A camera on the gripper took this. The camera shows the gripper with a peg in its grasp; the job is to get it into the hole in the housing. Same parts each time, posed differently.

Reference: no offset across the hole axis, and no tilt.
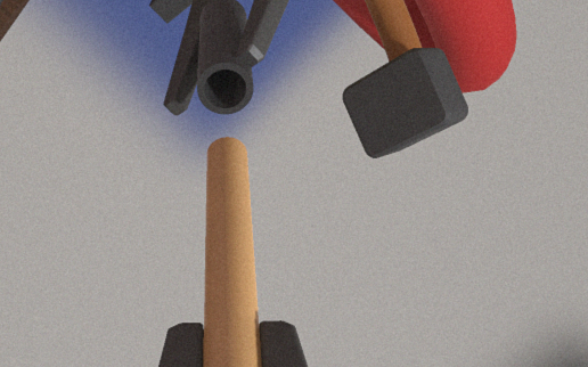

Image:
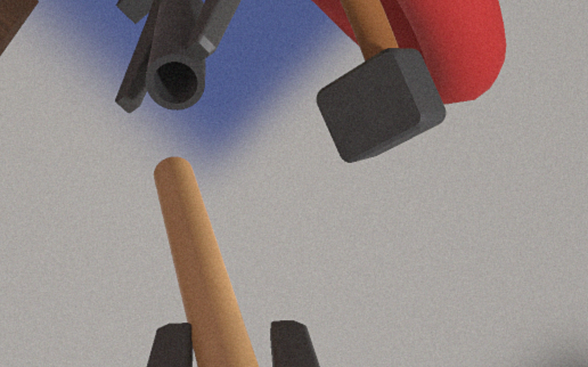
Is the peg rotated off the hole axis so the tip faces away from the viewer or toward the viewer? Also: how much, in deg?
5 degrees away
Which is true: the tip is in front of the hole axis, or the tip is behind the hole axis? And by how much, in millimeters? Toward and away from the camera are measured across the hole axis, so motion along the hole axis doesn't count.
10.3 mm behind
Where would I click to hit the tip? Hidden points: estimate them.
[172, 171]
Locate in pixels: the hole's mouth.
[175, 83]

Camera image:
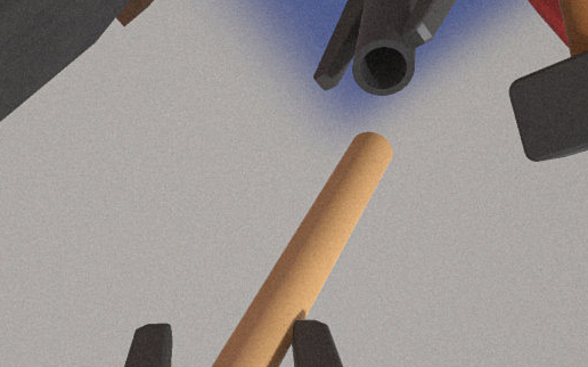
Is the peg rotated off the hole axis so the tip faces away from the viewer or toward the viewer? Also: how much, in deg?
2 degrees toward
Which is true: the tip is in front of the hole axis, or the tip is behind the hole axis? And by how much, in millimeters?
2.8 mm behind
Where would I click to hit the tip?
[373, 147]
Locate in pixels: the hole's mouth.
[383, 68]

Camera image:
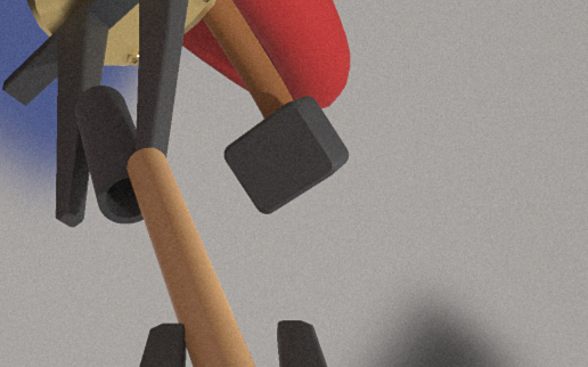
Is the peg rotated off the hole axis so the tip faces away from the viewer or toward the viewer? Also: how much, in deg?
0 degrees
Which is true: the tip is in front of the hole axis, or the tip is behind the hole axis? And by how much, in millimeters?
7.6 mm in front
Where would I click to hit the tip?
[146, 162]
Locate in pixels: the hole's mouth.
[129, 198]

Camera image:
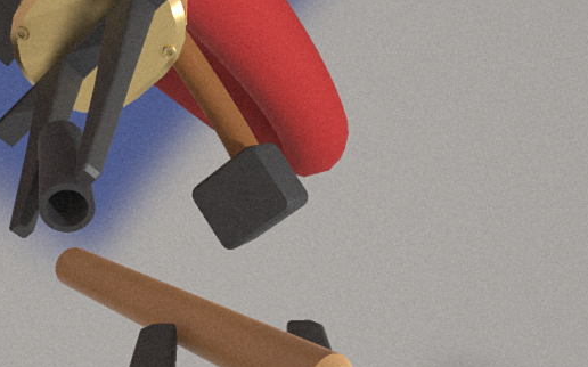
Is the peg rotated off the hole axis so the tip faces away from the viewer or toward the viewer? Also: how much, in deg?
18 degrees away
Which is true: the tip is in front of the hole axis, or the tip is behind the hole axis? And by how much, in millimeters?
0.6 mm in front
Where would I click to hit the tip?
[71, 265]
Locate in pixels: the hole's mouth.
[67, 208]

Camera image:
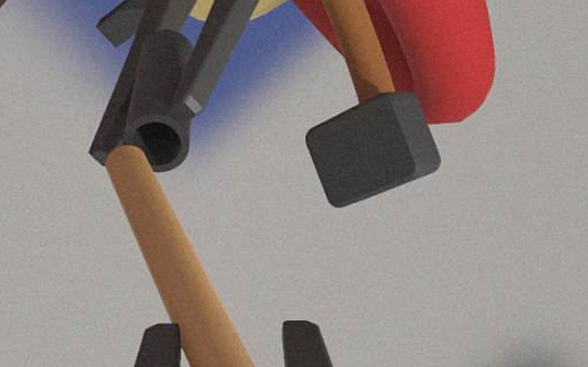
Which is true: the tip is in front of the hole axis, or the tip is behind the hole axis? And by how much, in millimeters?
4.5 mm behind
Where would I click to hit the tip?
[124, 160]
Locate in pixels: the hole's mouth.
[156, 144]

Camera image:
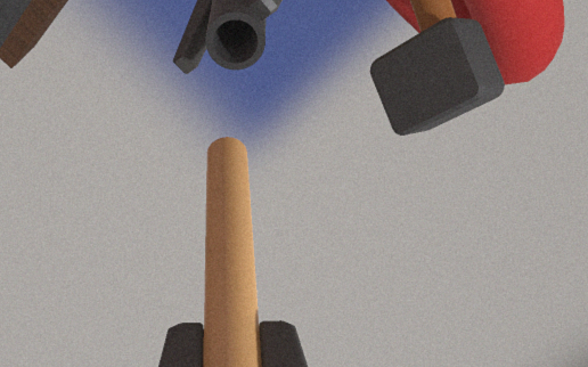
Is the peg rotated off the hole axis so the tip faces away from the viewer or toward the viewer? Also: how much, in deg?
0 degrees
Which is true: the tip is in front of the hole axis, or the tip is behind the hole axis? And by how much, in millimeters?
12.7 mm behind
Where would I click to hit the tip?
[226, 151]
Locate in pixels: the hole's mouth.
[235, 41]
